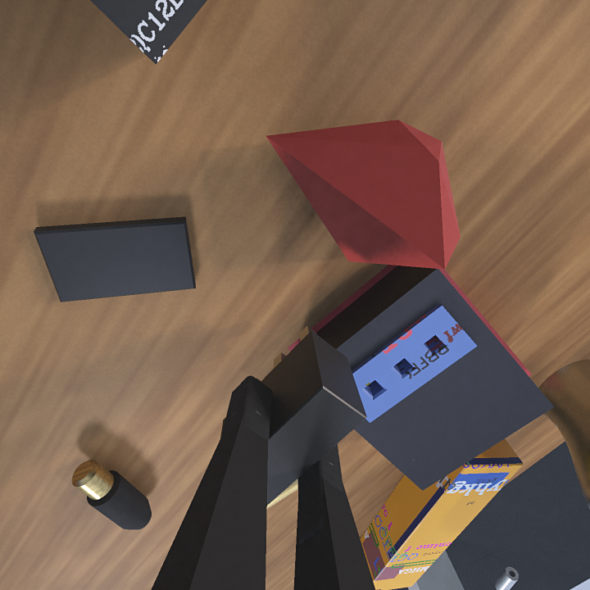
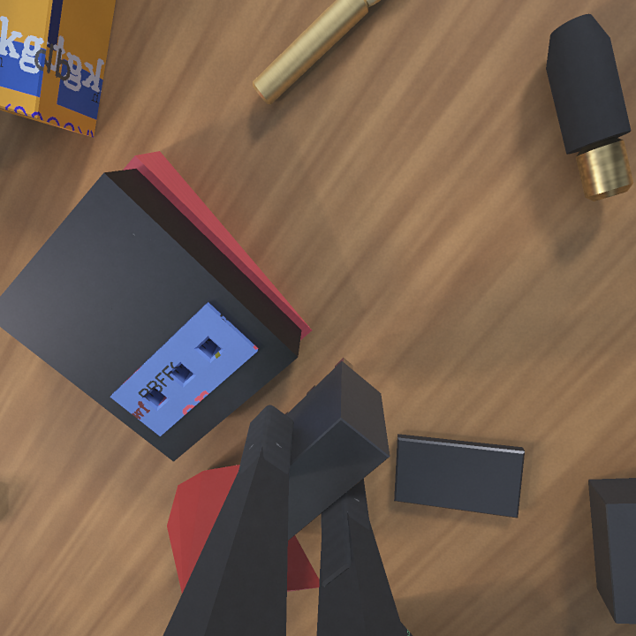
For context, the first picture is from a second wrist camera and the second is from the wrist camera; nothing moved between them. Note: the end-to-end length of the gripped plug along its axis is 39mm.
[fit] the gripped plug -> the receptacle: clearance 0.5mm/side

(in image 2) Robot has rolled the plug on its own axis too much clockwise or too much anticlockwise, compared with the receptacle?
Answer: anticlockwise
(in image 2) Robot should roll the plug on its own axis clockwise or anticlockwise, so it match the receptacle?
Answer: clockwise
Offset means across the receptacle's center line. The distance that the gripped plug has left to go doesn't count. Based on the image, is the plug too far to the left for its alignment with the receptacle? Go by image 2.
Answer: No
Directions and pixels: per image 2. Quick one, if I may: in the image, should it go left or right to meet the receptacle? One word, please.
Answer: left
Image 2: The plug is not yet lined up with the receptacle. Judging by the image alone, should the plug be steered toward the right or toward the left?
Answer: Toward the left
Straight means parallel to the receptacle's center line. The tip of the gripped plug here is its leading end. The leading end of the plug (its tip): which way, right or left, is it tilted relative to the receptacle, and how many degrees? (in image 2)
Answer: Right, 2.5°
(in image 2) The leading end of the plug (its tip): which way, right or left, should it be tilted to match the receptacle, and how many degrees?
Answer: Left, 2.5°
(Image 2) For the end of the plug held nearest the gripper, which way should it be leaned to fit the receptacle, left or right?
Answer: right
